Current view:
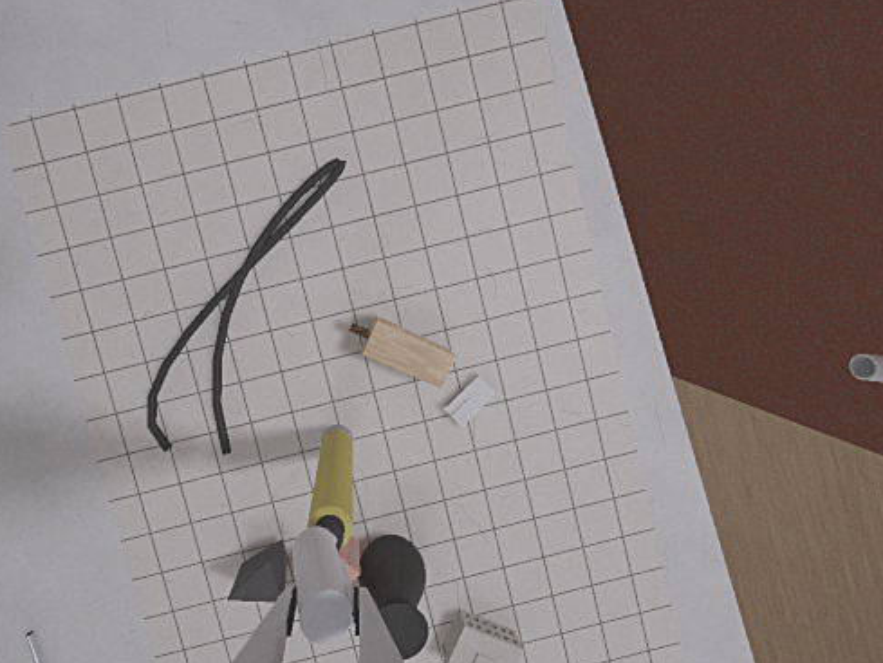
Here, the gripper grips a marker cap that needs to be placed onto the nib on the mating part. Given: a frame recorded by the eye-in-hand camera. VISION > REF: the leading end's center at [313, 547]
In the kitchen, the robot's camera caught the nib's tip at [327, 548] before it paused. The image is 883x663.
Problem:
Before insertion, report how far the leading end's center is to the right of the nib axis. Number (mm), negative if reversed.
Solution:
-5.3
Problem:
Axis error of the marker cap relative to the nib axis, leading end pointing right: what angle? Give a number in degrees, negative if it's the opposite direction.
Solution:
-10
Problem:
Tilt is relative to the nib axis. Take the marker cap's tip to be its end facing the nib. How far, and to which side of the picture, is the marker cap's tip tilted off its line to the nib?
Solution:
10° to the left
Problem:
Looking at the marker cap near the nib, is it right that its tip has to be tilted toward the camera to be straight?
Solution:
Yes
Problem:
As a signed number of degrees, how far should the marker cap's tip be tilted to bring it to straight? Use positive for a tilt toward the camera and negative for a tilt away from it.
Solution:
+4°
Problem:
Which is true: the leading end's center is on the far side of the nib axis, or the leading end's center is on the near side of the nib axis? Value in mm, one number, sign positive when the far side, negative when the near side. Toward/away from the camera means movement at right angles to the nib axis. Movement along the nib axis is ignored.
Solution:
-4.5
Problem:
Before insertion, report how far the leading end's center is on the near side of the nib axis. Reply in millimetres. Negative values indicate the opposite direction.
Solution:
4.5
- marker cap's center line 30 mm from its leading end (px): [323, 603]
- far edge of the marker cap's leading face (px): [311, 568]
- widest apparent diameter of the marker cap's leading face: 45 px
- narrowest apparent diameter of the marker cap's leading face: 40 px
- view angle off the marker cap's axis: 31°
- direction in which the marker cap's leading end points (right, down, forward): [-0.20, -0.01, 0.98]
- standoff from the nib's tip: 6.8 mm
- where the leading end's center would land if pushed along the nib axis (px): [315, 536]
